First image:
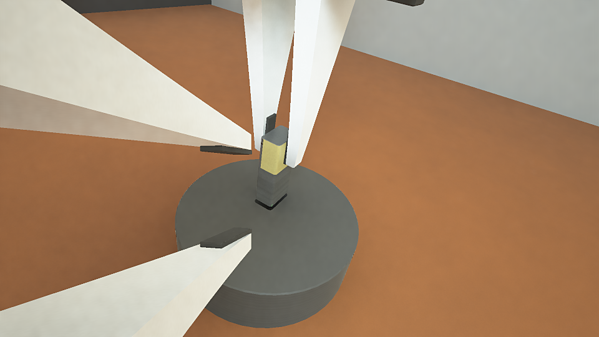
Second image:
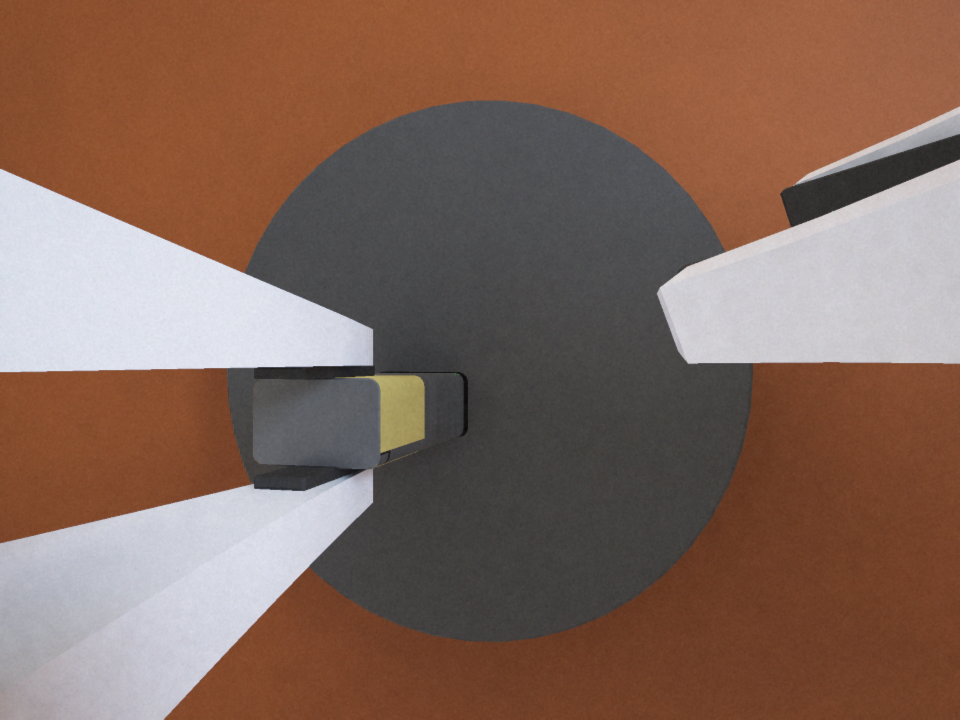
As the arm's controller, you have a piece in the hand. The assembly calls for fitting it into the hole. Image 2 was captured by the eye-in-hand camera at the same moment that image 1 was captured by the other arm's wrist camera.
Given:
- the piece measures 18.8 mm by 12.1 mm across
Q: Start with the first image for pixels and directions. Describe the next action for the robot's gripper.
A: It's lined up and straight, so slide it straight in.
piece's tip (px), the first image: [271, 194]
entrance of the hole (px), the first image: [271, 197]
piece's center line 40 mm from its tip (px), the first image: [279, 138]
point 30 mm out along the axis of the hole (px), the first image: [276, 158]
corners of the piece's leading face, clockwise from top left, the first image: [254, 198], [272, 183], [288, 191], [270, 207]
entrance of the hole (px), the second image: [420, 404]
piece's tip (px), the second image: [416, 404]
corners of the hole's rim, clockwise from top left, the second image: [373, 371], [468, 371], [468, 437], [373, 435]
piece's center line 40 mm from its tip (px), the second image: [322, 421]
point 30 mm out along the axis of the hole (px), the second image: [358, 415]
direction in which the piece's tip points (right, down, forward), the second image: [0.23, 0.00, 0.97]
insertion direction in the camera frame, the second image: [0.23, 0.00, 0.97]
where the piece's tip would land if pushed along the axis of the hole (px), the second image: [420, 403]
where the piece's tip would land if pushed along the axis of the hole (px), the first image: [271, 197]
